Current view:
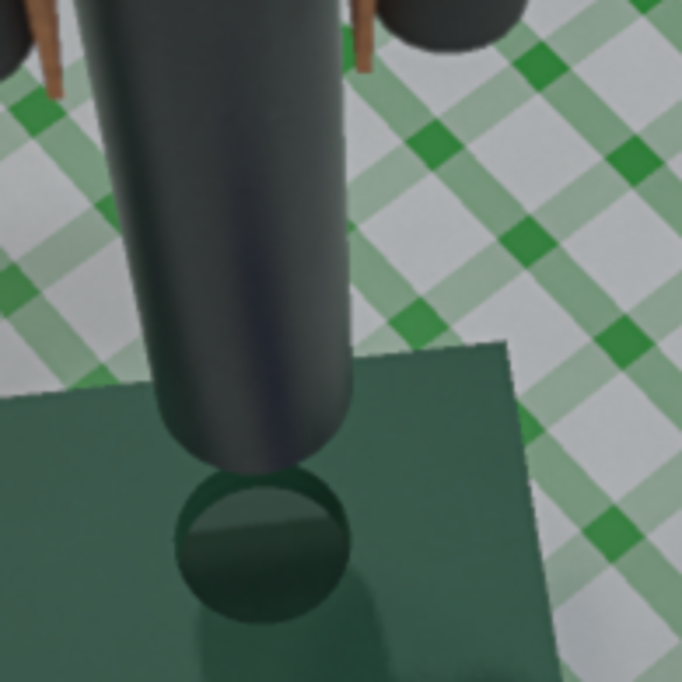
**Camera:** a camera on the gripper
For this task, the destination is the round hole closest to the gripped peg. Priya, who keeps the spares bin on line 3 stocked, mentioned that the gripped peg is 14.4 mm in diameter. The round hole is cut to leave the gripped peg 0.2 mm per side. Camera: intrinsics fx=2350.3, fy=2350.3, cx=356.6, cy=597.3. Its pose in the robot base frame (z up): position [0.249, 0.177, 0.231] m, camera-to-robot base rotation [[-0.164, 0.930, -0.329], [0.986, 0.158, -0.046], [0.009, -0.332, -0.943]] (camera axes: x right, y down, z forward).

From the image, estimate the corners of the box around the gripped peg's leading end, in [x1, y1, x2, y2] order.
[154, 295, 353, 473]
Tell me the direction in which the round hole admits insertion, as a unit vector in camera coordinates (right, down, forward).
[-0.01, 0.33, 0.94]
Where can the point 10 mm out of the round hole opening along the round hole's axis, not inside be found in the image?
[258, 495]
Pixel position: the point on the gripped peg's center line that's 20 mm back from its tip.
[237, 242]
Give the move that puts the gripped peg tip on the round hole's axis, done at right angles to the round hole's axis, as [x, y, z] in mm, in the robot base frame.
[1.6, 0.1, 0.0]
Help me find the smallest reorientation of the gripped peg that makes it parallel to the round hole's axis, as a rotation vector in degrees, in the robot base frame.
[-2, 2, 0]
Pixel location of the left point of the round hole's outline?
[174, 547]
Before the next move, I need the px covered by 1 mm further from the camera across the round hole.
11.3
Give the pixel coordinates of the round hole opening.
[262, 540]
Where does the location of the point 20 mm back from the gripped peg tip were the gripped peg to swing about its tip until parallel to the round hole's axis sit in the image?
[244, 252]
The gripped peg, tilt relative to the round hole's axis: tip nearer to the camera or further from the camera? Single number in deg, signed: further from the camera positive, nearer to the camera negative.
-2
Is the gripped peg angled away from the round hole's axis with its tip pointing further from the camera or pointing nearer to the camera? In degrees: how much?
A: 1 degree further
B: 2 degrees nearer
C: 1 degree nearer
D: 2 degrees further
B
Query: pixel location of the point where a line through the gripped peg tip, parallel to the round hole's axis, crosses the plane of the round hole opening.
[264, 523]
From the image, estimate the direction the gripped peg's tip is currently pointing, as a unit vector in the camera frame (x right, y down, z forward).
[0.01, 0.37, 0.93]
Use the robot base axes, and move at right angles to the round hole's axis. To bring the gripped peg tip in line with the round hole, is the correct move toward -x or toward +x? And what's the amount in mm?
2 mm +x
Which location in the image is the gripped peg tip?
[254, 383]
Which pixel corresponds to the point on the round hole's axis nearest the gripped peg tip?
[251, 403]
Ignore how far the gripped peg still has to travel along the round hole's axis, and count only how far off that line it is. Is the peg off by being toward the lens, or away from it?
Away from the lens, 2 mm.
